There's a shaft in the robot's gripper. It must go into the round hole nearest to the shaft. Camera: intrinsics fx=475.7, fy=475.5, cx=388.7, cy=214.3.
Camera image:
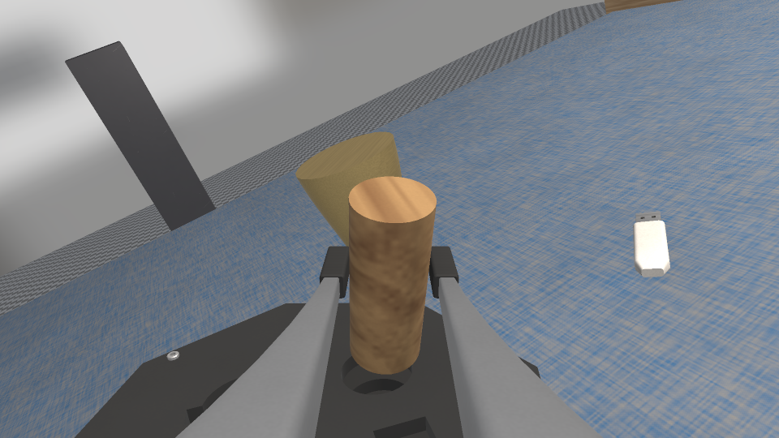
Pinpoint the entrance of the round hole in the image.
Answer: (376, 369)
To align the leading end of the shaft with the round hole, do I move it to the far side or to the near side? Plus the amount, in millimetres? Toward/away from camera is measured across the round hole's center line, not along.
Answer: Near side, 5 mm
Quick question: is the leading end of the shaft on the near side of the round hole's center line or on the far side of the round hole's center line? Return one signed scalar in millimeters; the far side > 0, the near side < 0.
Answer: 5
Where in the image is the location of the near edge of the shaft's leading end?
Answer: (387, 374)
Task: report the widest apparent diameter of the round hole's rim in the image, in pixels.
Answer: 72 px
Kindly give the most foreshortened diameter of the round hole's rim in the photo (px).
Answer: 47 px
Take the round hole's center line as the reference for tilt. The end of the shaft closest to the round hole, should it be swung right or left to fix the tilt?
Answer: It should be swung right.
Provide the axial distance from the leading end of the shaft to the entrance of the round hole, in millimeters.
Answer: 6 mm
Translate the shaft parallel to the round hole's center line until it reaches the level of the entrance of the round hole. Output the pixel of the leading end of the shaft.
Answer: (386, 359)
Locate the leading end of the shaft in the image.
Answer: (384, 345)
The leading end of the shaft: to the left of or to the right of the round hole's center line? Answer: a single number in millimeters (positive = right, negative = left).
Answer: 4
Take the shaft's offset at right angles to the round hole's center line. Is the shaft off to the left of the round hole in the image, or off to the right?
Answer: It's off to the right.
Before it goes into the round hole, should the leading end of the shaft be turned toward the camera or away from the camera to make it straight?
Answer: toward
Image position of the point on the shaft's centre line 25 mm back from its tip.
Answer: (387, 294)
